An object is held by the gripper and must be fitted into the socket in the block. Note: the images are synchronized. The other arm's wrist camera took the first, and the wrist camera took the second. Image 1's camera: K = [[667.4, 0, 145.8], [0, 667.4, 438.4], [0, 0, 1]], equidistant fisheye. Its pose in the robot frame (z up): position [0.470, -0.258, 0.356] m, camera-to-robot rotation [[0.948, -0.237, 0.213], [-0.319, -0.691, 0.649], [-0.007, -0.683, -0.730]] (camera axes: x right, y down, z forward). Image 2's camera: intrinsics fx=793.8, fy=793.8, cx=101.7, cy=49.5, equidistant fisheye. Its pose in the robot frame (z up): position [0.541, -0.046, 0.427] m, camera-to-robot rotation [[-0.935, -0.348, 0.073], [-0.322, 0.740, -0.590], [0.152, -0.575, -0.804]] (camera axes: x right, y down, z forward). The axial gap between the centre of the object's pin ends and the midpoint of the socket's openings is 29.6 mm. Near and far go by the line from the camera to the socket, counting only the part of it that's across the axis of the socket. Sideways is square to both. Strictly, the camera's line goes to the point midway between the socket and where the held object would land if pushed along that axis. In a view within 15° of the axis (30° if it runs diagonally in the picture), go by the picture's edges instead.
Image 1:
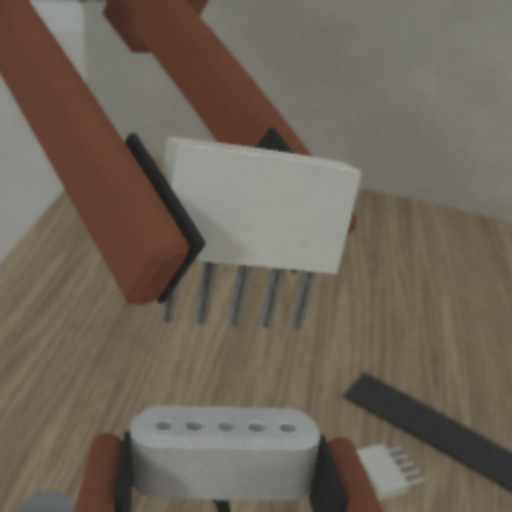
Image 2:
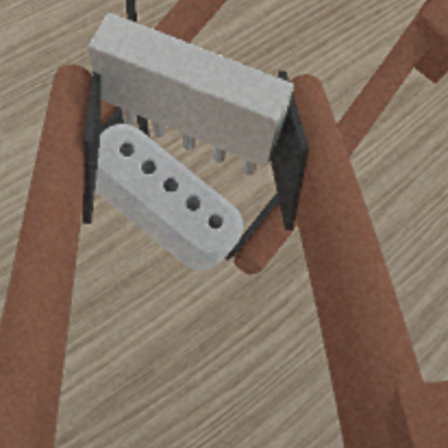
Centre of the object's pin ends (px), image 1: [233, 323]
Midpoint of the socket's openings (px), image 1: [225, 425]
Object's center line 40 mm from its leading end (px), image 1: [267, 152]
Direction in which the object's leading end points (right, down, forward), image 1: [-0.13, 0.82, 0.55]
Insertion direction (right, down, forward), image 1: [0.01, 0.83, 0.56]
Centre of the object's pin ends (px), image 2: [188, 144]
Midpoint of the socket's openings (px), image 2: [170, 184]
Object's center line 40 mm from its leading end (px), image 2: [189, 64]
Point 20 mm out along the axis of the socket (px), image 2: [178, 164]
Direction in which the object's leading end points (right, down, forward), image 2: [0.09, 0.50, 0.86]
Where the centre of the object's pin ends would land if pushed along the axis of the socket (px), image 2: [176, 177]
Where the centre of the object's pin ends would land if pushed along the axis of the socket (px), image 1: [226, 431]
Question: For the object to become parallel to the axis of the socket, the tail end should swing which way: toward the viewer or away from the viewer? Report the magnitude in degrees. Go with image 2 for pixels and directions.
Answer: Toward, 2 deg
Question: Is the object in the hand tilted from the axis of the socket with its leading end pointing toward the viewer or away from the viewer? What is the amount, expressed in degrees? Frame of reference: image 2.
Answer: Toward, 2 deg
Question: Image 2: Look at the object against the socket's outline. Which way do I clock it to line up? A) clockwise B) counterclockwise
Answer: A
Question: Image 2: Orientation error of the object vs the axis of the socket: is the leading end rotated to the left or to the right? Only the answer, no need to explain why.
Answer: Right
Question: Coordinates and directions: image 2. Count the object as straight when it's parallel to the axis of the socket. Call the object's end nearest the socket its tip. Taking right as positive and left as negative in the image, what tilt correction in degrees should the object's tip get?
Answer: -8°
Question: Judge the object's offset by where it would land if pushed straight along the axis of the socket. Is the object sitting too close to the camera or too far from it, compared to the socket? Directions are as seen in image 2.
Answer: Too far
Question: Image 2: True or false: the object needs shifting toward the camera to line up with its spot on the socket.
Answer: True
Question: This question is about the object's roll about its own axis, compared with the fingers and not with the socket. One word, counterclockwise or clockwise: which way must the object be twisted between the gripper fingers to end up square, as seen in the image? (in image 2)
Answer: counterclockwise
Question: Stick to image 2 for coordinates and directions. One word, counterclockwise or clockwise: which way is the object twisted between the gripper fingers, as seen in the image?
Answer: clockwise
